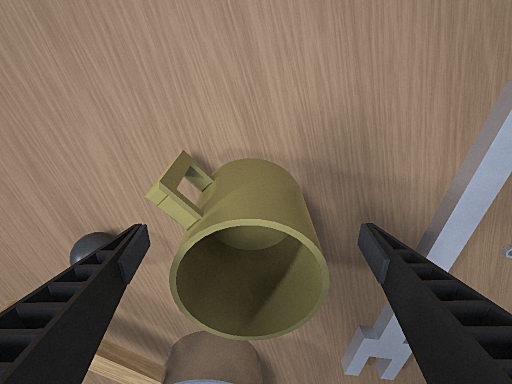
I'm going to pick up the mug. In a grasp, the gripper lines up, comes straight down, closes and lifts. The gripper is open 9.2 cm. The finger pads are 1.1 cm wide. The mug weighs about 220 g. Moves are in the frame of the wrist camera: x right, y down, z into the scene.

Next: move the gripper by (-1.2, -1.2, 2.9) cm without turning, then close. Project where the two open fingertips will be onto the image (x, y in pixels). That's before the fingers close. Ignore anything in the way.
(146, 204) and (316, 203)

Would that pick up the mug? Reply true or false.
true

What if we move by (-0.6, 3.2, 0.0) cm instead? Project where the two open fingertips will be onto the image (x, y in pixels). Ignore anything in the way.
(135, 307) and (345, 306)

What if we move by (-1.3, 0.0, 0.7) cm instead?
(126, 232) and (325, 231)

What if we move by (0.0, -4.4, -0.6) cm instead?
(143, 130) and (363, 130)

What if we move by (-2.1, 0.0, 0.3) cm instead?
(104, 233) and (309, 232)

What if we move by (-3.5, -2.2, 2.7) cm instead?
(101, 185) and (274, 185)

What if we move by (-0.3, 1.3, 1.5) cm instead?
(154, 257) and (341, 256)
